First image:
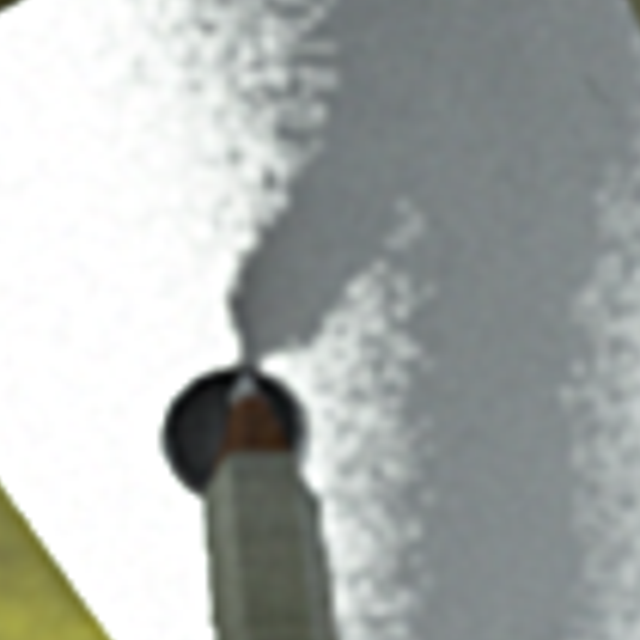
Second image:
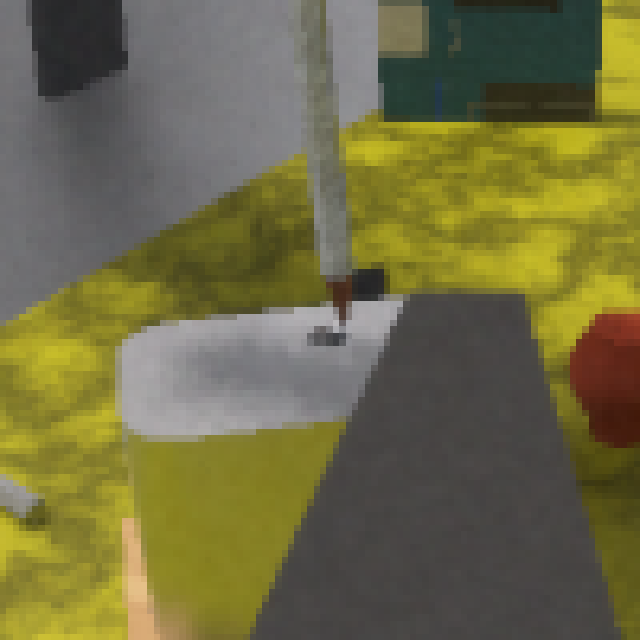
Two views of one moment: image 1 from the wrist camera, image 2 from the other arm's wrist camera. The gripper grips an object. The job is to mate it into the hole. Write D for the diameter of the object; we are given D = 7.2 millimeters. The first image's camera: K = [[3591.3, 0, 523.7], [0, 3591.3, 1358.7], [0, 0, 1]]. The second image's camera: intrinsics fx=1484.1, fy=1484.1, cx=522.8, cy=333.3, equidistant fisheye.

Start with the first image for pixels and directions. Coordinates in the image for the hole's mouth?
(234, 437)
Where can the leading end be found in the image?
(246, 378)
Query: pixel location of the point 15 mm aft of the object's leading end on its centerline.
(260, 502)
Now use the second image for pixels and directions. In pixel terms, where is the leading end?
(345, 335)
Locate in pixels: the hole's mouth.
(328, 335)
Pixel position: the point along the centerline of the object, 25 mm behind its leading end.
(332, 228)
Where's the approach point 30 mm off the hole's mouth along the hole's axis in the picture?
(321, 208)
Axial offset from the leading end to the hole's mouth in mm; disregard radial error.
1.2 mm
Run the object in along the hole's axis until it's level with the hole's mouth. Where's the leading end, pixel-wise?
(346, 340)
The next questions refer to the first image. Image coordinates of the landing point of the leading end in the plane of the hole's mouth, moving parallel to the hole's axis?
(245, 370)
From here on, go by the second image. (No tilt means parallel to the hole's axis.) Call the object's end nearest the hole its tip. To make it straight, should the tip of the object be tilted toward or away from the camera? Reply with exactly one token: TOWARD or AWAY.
AWAY
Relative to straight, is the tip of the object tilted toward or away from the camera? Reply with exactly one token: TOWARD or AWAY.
TOWARD
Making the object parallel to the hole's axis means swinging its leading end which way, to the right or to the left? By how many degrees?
left, 4°
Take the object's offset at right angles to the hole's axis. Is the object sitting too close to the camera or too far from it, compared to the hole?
Too close
